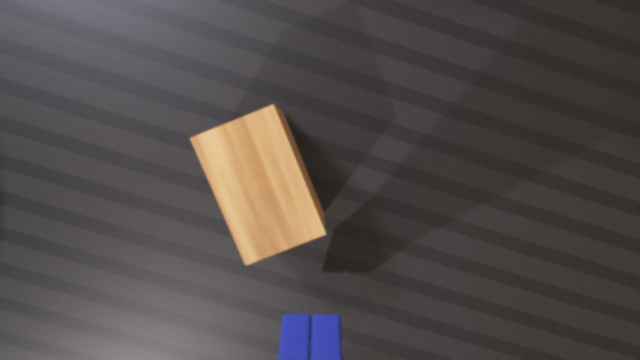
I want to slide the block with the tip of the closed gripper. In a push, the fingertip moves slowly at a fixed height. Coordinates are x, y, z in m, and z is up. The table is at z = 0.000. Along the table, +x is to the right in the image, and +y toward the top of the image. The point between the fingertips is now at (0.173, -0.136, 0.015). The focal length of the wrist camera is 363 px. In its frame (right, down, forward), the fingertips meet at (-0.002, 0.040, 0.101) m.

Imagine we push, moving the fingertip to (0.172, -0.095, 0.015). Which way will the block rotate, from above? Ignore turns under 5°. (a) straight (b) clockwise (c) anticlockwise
c

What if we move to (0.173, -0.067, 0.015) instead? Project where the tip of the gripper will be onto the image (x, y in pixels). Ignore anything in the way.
(310, 69)
